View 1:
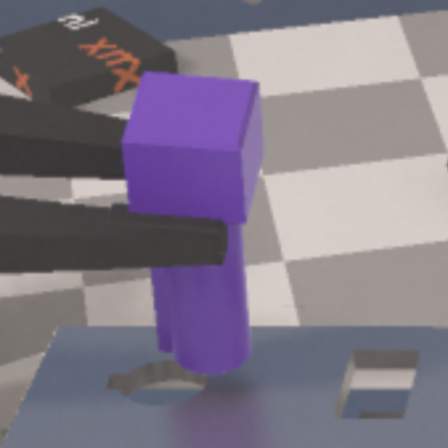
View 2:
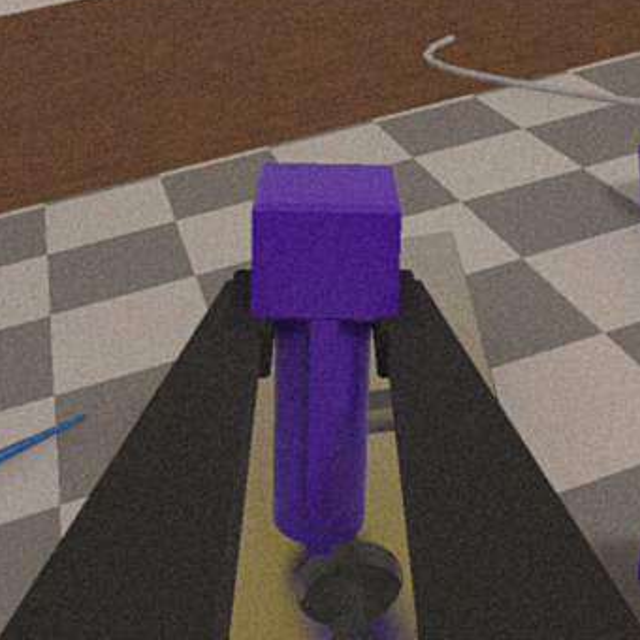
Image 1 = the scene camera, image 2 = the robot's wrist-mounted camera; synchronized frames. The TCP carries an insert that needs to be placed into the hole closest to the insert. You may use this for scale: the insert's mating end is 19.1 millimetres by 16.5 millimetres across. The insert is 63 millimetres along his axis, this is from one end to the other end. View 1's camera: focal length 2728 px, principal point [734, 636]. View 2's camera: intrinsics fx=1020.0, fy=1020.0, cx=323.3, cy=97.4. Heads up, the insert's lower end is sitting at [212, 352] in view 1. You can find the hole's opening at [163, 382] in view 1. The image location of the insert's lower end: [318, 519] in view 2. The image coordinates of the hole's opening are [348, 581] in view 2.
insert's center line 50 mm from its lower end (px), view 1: [195, 161]
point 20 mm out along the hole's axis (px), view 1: [150, 299]
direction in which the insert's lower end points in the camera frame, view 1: [-0.07, 0.69, 0.72]
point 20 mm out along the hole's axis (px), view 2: [330, 485]
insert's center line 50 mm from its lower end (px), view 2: [324, 256]
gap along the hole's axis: 4.9 mm
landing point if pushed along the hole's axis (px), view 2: [322, 541]
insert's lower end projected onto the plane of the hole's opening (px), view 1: [215, 371]

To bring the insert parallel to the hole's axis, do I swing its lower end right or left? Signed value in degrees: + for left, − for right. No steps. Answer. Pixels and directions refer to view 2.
-11

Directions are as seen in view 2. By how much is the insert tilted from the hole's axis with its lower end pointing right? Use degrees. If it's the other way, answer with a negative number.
-11

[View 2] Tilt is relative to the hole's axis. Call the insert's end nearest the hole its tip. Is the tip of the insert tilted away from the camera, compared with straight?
No

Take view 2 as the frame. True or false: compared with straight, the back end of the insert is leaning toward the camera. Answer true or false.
false

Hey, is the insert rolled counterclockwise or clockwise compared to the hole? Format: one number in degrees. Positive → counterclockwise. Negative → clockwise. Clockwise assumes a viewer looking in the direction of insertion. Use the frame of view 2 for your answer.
0

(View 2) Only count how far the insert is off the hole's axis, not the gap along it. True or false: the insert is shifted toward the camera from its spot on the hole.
False

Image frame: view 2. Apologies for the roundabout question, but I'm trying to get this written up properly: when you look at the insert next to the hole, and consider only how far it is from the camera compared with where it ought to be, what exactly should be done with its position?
Move it closer to the camera

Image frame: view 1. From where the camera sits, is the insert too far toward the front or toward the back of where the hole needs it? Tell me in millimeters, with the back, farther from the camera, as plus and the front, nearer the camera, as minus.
+1.6 mm
